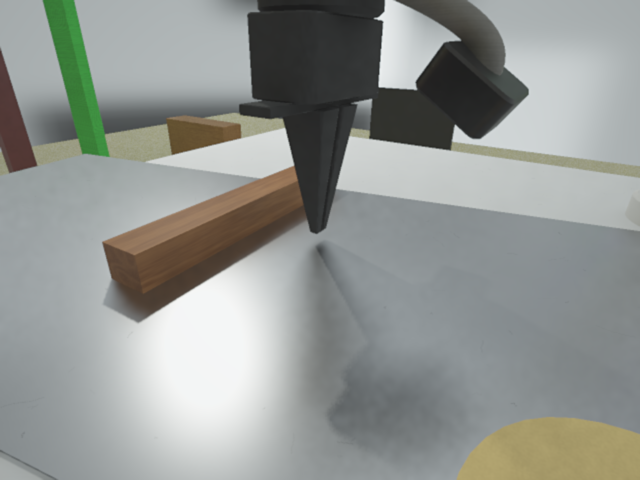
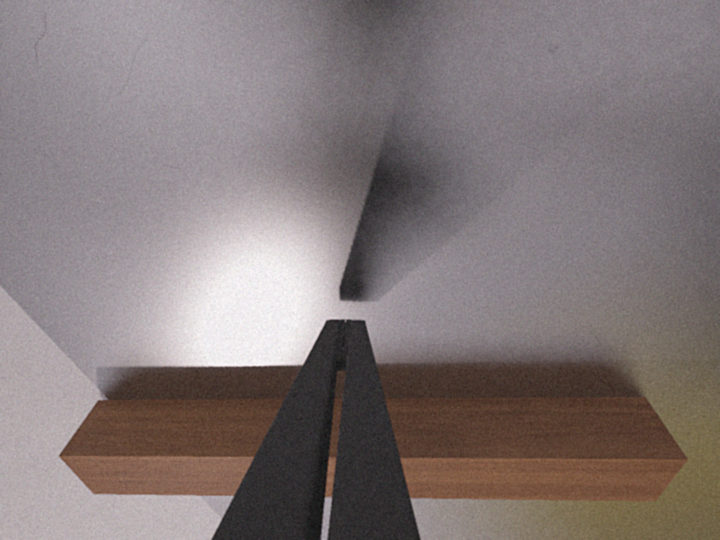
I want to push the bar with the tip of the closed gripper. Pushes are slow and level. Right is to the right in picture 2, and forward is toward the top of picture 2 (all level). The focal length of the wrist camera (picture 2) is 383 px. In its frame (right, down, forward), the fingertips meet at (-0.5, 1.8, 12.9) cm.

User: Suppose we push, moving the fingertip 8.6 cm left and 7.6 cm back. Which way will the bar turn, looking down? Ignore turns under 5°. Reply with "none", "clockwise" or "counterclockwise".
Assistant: counterclockwise
